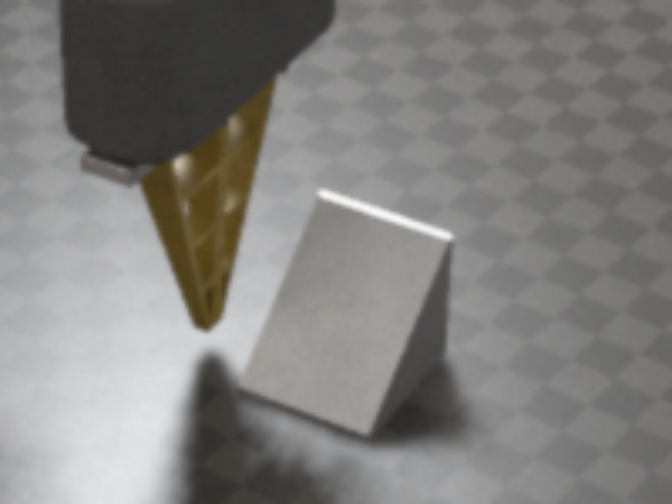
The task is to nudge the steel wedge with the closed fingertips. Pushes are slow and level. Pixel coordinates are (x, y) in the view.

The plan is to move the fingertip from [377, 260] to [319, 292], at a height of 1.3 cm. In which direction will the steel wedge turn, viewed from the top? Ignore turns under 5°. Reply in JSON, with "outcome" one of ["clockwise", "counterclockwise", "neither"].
{"outcome": "counterclockwise"}
